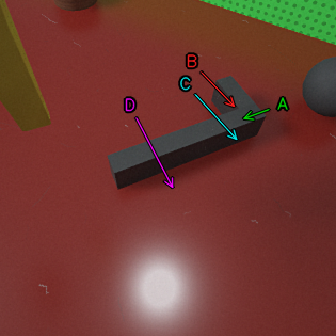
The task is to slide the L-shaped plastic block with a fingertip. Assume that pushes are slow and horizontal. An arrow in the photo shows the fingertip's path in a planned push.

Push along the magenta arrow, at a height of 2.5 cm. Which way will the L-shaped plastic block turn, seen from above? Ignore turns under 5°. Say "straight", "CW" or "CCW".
CCW

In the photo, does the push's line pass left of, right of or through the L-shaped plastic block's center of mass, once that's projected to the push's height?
Left of it

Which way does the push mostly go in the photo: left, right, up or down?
down
